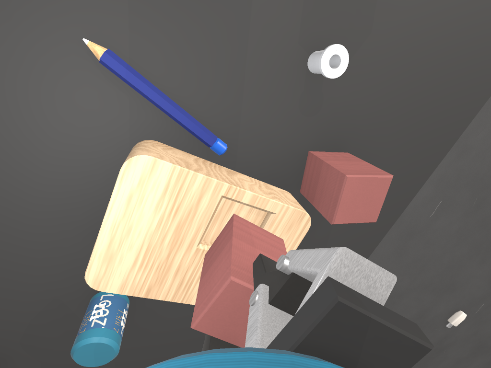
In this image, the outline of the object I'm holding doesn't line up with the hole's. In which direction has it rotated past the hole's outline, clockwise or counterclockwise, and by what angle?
Clockwise, 5°.
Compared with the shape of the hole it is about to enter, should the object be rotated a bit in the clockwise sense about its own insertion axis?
No
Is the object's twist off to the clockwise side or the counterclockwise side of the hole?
clockwise
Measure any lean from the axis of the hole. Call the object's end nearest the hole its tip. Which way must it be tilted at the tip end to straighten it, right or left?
left
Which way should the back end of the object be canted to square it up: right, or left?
It should be canted right.
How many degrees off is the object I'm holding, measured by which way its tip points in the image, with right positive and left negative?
12°
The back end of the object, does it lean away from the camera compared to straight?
No
